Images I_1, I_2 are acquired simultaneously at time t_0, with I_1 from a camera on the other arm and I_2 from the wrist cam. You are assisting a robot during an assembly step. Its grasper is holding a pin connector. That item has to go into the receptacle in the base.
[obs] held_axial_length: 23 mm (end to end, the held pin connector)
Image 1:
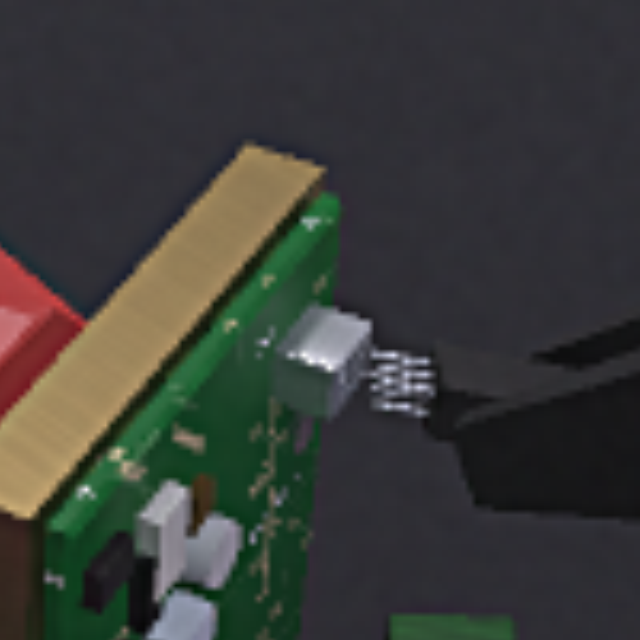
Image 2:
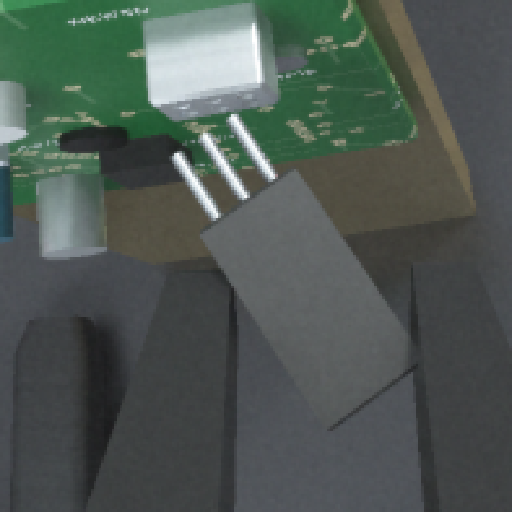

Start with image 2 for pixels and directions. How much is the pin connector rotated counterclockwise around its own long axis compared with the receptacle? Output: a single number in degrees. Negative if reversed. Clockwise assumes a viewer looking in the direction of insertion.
-10
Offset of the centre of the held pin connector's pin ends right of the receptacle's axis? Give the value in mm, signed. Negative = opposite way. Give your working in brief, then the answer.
Leading end at [204, 137], receptacle at [216, 104]
Gap along the axis ≈ 2.6 mm
Pushed straight in, it lands at [201, 104]
Its miss has a component of 14.6 px left
Scale that way ≈ 12.82 px/mm
Offset = 14.6 / 12.82 = 1.1 mm
=> -1.1
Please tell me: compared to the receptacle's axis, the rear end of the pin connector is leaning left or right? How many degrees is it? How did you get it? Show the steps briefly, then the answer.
Leading end at [204, 137]
20 mm back along its center line: [352, 361]
If it were straight, that would be at [231, 410]
The difference has a component of 127.0 px right
At about 13.67 px/mm, that's 127.0 / 13.67 = 9.3 mm
Its rear end leans asin(9.3 / 20) = 28° that way, so its leading end points left
=> 28° right
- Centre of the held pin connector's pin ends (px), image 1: [373, 378]
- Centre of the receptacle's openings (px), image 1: [352, 372]
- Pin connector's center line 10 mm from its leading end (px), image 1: [468, 396]
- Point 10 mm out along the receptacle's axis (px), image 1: [444, 403]
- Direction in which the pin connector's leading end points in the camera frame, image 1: [-0.98, -0.20, -0.04]
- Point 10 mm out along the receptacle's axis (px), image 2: [229, 233]
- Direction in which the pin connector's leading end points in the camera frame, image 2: [-0.57, -0.80, 0.20]
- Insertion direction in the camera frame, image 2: [-0.13, -0.92, 0.37]
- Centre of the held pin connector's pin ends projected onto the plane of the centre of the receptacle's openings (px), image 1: [349, 370]
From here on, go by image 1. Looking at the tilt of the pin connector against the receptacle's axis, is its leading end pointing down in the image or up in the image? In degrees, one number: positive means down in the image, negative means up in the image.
8
